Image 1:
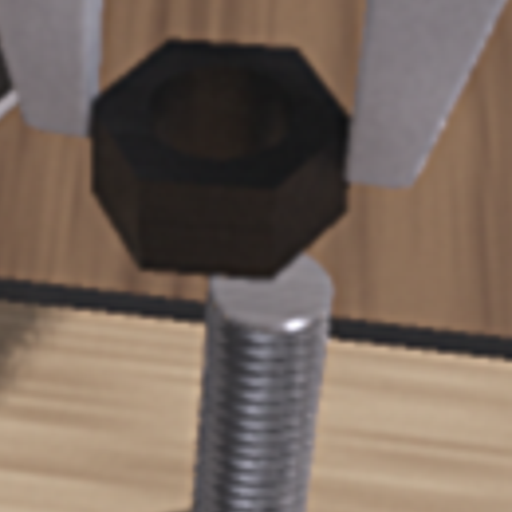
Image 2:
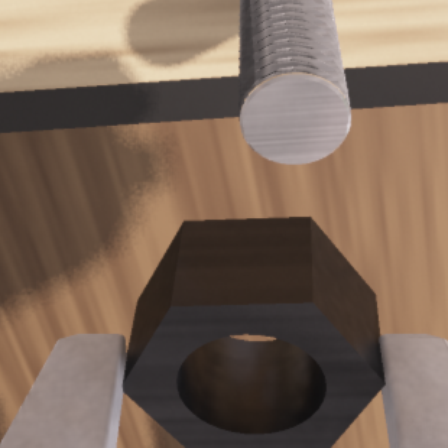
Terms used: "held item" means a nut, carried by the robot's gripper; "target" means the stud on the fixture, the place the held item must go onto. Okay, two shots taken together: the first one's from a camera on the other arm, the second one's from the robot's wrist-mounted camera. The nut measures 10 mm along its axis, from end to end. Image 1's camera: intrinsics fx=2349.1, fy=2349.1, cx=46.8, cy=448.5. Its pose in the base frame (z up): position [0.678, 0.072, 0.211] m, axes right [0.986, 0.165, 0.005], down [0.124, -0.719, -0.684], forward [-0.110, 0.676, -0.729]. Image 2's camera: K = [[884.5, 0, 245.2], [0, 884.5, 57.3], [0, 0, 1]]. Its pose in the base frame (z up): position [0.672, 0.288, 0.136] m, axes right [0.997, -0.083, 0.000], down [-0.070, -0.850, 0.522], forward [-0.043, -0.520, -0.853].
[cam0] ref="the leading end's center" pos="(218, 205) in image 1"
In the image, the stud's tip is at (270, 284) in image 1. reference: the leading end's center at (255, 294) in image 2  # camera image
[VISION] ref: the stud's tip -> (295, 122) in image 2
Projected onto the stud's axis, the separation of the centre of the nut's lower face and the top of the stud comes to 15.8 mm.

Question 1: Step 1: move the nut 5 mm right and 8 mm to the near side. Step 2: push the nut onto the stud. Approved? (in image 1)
No. That move goes the wrong way. Swing the nut's back end 2 deg right, pivoting on its leading end. Move the nut 5 mm right and 8 mm to the far side. Then guide it straight on.
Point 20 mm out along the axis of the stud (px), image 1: (288, 115)
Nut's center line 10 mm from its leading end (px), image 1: (220, 112)
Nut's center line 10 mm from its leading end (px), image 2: (251, 384)
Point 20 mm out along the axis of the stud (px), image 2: (306, 262)
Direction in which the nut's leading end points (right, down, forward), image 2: [0.04, -0.52, 0.85]
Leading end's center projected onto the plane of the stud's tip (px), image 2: (254, 185)
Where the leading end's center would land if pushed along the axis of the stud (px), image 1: (208, 336)
